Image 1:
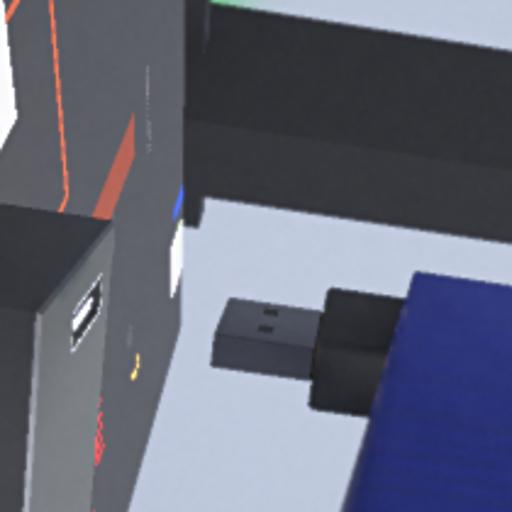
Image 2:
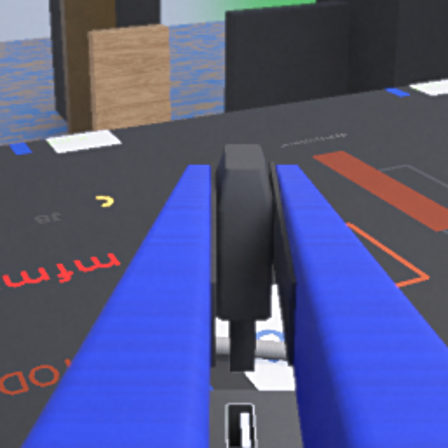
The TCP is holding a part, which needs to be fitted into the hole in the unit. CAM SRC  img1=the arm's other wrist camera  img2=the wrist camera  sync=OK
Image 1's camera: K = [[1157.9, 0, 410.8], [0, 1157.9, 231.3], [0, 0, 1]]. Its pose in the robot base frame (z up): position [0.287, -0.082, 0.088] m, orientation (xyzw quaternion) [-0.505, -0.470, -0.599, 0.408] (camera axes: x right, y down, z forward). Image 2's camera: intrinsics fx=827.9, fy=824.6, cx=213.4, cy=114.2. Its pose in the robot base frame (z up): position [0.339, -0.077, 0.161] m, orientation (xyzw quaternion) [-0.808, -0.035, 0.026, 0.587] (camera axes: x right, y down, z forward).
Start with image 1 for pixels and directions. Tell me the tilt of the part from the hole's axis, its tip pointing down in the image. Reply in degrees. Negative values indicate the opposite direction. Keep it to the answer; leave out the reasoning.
0

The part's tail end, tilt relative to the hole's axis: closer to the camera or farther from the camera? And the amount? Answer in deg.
0°

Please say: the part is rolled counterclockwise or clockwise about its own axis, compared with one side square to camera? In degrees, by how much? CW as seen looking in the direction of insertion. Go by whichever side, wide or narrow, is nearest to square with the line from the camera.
Counterclockwise, 24°
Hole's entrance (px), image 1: x=87, y=311
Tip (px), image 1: x=219, y=330
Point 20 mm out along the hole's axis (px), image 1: x=252, y=335
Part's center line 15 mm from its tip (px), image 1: x=341, y=348
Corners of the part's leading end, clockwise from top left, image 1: x=228, y=295, x=224, y=328, x=209, y=368, x=213, y=333
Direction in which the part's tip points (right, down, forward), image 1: [-0.99, -0.15, -0.05]
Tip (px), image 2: x=241, y=353
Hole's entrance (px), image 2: x=240, y=426
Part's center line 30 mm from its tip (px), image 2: x=243, y=202
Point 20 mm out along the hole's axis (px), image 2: x=241, y=334
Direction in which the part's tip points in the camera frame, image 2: [0.00, 0.95, 0.31]
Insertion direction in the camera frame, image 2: [0.00, 0.95, 0.31]
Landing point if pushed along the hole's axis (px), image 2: x=240, y=426
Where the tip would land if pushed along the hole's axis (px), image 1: x=87, y=311
